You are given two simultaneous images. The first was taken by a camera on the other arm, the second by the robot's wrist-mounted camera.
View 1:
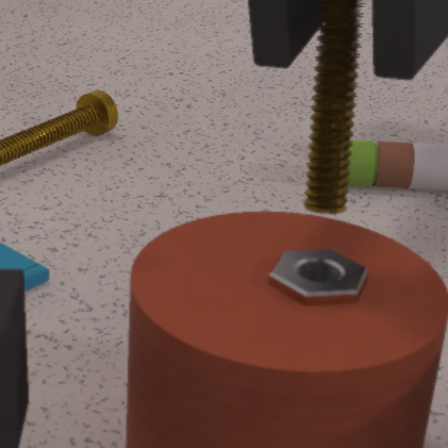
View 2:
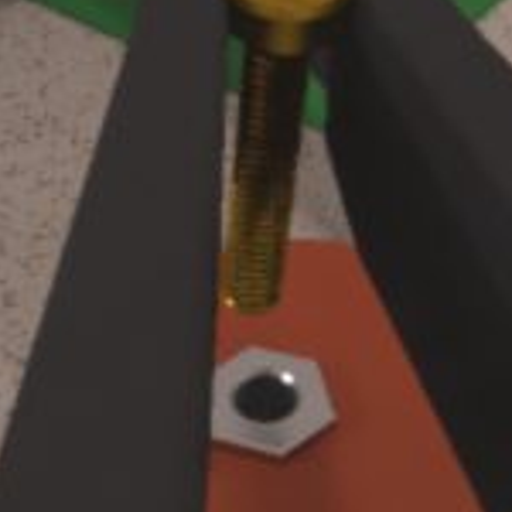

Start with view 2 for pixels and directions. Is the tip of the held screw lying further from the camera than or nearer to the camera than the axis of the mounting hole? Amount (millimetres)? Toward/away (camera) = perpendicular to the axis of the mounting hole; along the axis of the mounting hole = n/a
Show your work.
View 2: leading end at (251, 292), mounting hole at (265, 395)
View 1: leading end at (325, 208), mounting hole at (319, 269)
Let g be the gap along the axis, d the offset away from view 2's camera, and s the offset to the right in view 2
s ≈ -0.8 mm
In view 2 it looks 9.7 mm out along the axis: 0.69 g + 0.72 d = 9.7
In view 1 it looks 8.2 mm out along the axis: 0.88 g - 0.45 d + 0.16 s = 8.2
Solving: g = 11.0 mm, d = 3.0 mm
Answer: Further, 3.0 mm
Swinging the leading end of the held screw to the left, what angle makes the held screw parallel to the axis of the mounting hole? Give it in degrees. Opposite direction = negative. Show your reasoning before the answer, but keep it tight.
Leading end at (251, 292)
30 mm back along its center line: (274, 75)
If it were straight, that would be at (238, 38)
The difference has a component of 34.5 px to the right
At about 11.53 px/mm, that's 34.5 / 11.53 = 3.0 mm
Its top leans asin(3.0 / 30) = 6° that way, so its leading end points to the left
Answer: -6
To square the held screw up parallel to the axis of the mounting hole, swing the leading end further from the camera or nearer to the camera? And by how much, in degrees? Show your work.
If it were straight, the held screw would be seen about 47° from end-on
It's seen about 38° from end-on
Its top leans 47 - 38 = 9° nearer to the camera, so its leading end points further from the camera
Answer: Nearer, 9 deg
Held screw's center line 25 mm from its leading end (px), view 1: (340, 19)
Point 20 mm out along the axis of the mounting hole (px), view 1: (335, 138)
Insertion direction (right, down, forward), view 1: [-0.03, 0.88, 0.48]
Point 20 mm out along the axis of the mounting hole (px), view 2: (257, 241)
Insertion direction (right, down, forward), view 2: [0.09, 0.86, 0.51]
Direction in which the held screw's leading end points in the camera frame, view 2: [0.00, 0.76, 0.65]
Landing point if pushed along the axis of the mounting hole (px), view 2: (255, 374)
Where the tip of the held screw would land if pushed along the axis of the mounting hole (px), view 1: (316, 279)
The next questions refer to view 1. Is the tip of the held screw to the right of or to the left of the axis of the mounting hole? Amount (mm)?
Left, 0.2 mm
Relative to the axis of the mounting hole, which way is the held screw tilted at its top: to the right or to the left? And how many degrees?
Left, 2 deg
